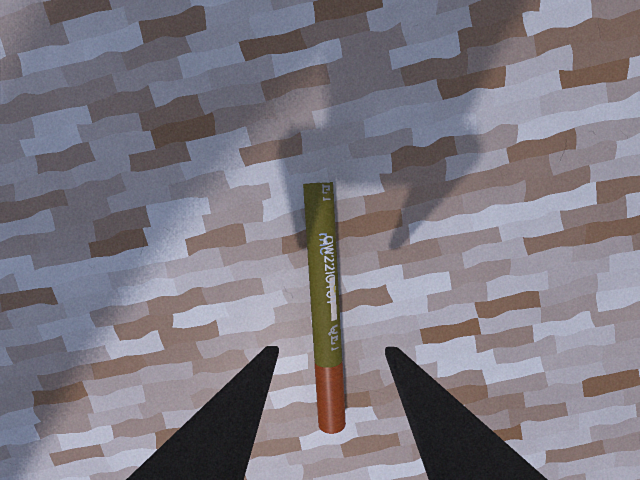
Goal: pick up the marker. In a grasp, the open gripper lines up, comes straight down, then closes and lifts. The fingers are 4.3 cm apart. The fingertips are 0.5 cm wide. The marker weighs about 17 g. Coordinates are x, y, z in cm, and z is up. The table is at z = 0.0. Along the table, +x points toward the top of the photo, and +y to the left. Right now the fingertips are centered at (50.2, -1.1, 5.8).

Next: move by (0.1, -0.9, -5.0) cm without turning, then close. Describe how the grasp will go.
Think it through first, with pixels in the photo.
Open fingertips: (306, 305) and (383, 306)
Their height above the table: 0.8 cm
Way in: clear.
The fingers overlap it by 0.8 cm from their tips.
Width at the pads: 1.5 cm
Once gripped, the pads press on it head-on.
Weight: about 17 g
Center of mass: (325, 310), 0.2 cm horizontally from the middle of where it's gripped
The pads can hold that.
Answer: It's held firmly, and lifts cleanly.

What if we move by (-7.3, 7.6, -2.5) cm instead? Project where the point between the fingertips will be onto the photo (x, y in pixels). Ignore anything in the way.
(182, 459)

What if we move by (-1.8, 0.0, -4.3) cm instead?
(330, 344)

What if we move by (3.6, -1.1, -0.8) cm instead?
(359, 260)
